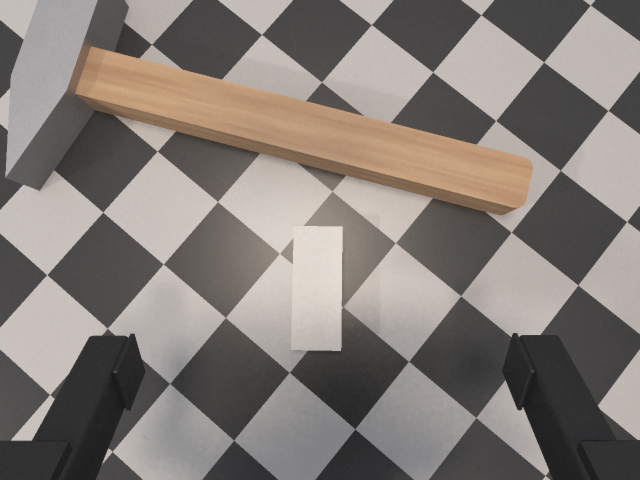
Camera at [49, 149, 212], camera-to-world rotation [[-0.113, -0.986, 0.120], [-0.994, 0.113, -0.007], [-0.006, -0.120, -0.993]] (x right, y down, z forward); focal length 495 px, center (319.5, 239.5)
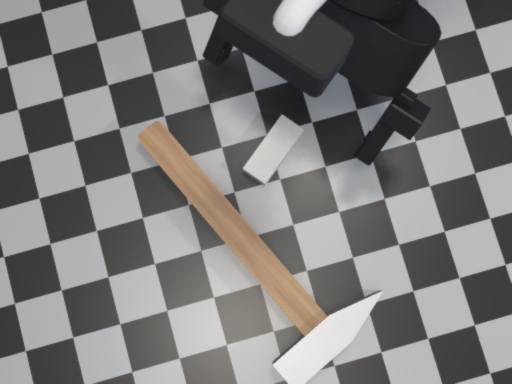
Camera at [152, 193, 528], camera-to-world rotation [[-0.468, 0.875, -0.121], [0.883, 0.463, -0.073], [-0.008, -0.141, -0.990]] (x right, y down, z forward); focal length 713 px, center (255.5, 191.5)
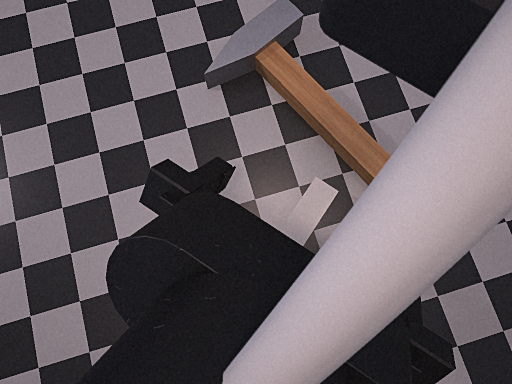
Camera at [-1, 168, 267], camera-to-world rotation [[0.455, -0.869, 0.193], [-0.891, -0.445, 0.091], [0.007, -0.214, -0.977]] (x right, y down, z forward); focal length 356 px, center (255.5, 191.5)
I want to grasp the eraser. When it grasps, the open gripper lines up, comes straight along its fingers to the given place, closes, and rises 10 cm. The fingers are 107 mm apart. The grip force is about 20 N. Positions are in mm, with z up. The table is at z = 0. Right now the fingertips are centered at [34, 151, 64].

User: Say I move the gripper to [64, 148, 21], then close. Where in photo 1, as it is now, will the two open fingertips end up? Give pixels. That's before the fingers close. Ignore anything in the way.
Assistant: [184, 262] and [462, 261]

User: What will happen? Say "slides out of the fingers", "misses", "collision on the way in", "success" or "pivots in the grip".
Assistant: misses
